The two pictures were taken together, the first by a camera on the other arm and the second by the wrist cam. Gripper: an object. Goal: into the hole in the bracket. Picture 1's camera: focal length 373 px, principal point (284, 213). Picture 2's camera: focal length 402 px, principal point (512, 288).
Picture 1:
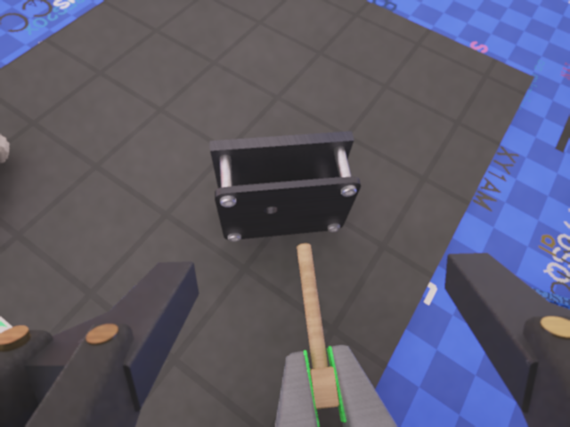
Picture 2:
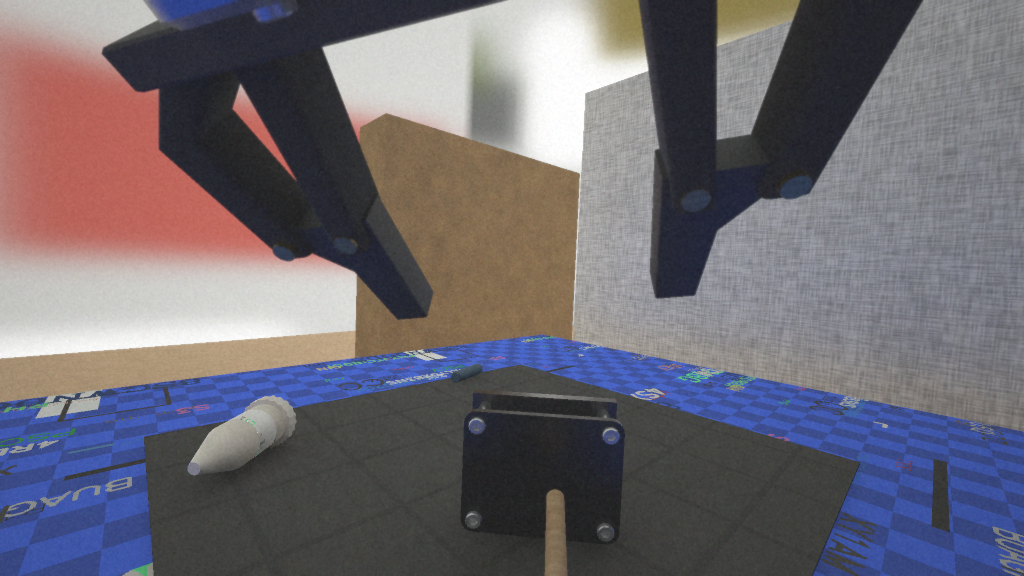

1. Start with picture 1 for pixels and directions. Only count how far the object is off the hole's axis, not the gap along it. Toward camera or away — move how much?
5 mm toward the camera.
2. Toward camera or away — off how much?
5 mm away from the camera.
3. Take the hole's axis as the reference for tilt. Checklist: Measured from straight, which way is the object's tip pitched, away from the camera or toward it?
The tip is pitched 5° toward the camera.
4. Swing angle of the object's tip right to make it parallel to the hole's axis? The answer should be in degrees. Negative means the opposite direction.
-1
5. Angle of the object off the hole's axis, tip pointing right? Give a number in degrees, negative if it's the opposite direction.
+1
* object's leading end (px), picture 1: (303, 245)
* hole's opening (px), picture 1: (271, 210)
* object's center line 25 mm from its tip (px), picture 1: (311, 301)
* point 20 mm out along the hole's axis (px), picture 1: (276, 250)
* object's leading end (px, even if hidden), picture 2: (555, 496)
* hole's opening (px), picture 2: (522, 461)
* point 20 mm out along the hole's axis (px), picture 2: (518, 488)
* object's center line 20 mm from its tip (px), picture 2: (555, 539)
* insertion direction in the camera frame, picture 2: [0.09, -0.05, 1.00]
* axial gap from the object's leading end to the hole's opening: 18 mm
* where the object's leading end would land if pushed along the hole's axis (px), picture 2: (554, 471)
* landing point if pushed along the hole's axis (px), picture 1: (298, 210)
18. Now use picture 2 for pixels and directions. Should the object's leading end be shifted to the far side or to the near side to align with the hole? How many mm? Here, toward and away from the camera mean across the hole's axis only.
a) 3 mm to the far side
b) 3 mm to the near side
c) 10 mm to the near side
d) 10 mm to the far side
b
